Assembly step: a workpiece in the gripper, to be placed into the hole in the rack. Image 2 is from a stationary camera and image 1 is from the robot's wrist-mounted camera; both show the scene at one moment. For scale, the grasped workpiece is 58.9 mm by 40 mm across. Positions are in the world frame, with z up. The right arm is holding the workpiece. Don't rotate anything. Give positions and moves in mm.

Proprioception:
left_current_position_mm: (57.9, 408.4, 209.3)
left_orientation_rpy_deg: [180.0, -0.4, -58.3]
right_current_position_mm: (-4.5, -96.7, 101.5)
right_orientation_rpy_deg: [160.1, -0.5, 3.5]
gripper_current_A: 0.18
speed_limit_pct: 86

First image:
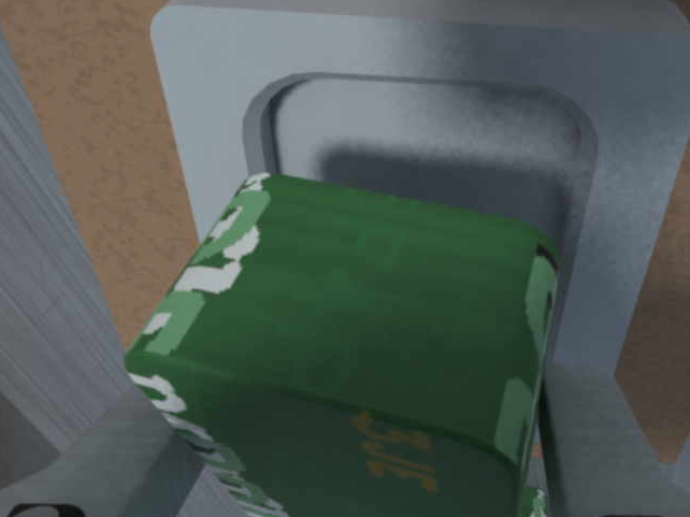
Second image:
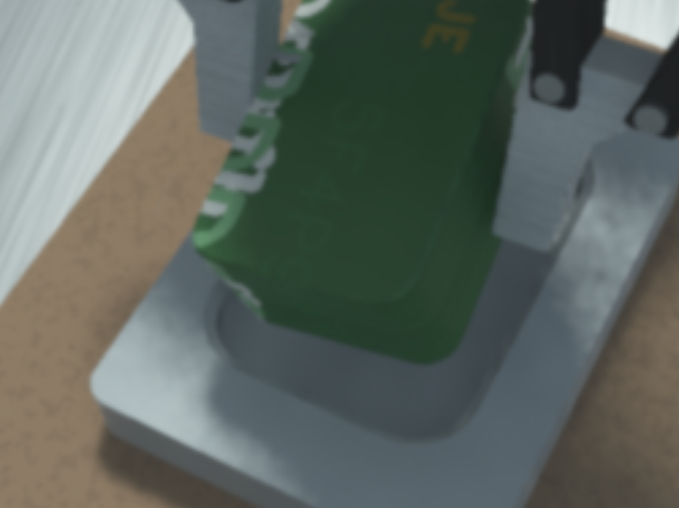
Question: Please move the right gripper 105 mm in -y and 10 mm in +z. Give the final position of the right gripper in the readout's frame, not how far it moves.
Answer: (-4.5, -201.7, 111.5)
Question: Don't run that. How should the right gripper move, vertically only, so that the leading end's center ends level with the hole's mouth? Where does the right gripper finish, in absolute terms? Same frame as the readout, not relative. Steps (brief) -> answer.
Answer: Now at (-4.5, -96.7, 101.5)
Move by (0.0, 0.0, -14.1)
x: -4.5 + 0.0 = -4.5
y: -96.7 + 0.0 = -96.7
z: 101.5 - 14.1 = 87.4
=> (-4.5, -96.7, 87.4)
